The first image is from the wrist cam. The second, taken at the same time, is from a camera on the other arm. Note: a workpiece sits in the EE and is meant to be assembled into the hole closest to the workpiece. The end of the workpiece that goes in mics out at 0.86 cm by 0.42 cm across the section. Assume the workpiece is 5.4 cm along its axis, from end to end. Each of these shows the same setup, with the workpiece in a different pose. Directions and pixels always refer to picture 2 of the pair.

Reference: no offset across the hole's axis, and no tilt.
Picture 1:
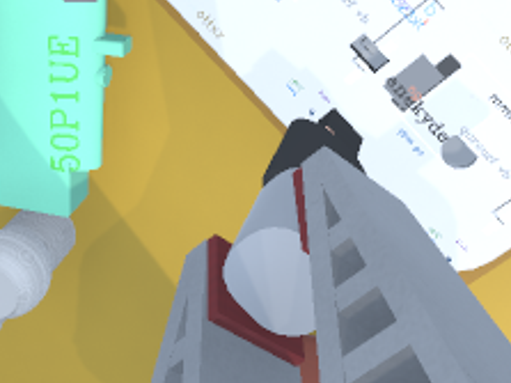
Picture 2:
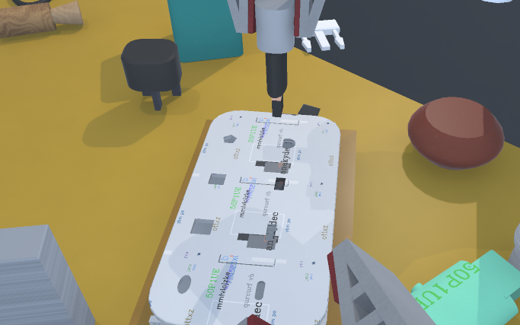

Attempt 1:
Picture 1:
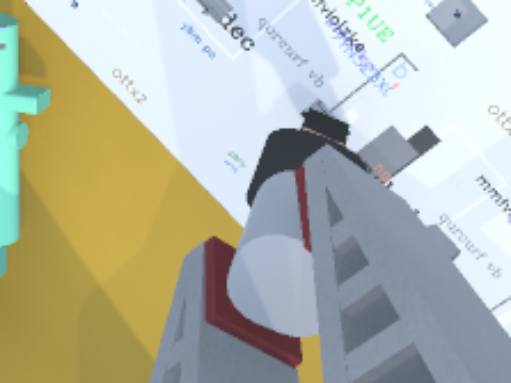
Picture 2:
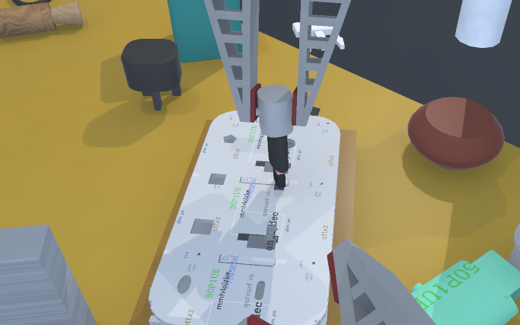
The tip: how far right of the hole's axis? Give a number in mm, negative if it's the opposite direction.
-0.1
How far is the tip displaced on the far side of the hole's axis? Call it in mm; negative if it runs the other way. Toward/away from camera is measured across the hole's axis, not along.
0.1
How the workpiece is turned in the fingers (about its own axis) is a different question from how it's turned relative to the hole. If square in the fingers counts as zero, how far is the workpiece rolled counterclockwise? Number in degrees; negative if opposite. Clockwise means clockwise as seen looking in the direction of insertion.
24
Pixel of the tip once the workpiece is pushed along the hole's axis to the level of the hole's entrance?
(279, 183)
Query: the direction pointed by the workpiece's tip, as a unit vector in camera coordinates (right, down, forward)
[-0.01, 0.76, 0.65]

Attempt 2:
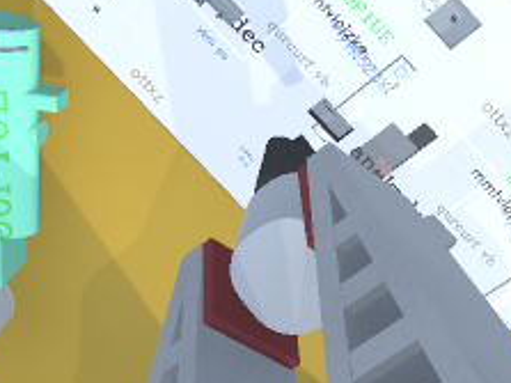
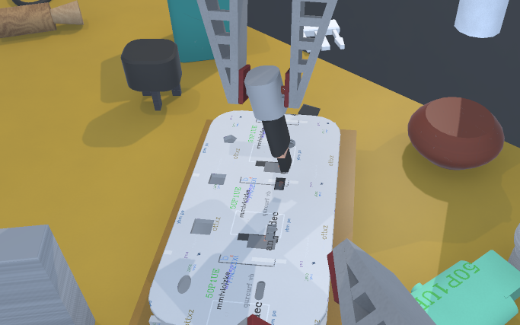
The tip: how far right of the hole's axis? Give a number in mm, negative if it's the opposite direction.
3.7
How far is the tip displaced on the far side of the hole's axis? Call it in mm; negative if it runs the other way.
-0.7
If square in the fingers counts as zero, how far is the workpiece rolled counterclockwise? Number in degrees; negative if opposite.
-6
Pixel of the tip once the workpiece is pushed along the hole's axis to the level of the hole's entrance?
(286, 184)
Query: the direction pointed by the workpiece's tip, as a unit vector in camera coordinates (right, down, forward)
[0.16, 0.72, 0.68]

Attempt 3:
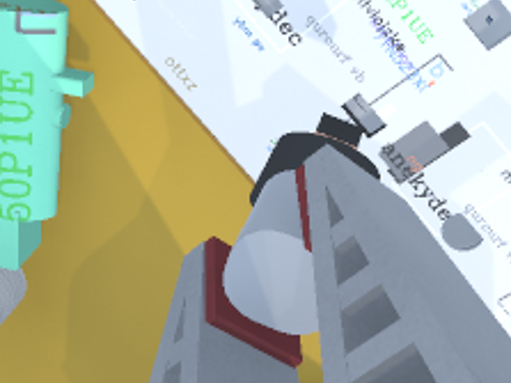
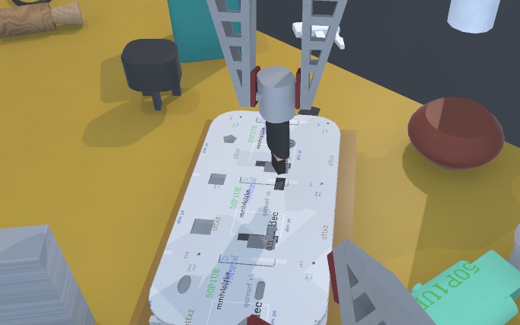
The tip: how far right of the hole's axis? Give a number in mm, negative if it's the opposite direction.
-0.4
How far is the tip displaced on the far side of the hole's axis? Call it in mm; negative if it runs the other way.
-4.3
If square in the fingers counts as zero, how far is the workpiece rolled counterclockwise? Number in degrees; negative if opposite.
28
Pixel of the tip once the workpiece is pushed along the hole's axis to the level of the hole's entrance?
(279, 189)
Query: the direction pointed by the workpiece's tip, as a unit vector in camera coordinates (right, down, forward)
[-0.04, 0.71, 0.70]

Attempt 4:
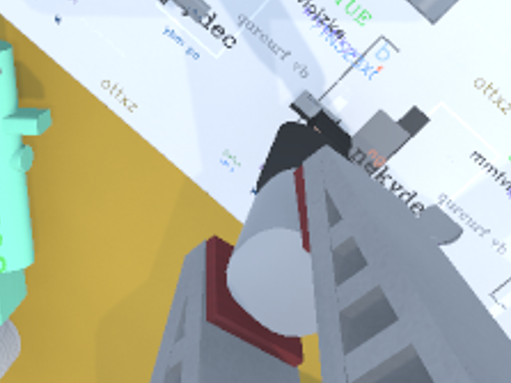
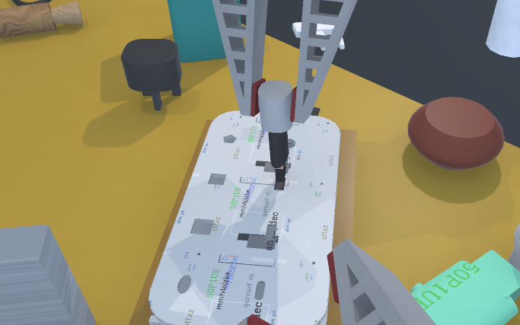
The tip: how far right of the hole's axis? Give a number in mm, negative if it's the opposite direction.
0.7
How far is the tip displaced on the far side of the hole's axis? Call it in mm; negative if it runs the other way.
4.2
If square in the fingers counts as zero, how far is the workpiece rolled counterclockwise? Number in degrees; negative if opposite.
4
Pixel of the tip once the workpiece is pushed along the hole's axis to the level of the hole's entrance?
(281, 178)
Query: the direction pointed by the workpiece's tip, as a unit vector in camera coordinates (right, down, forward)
[0.00, 0.74, 0.67]
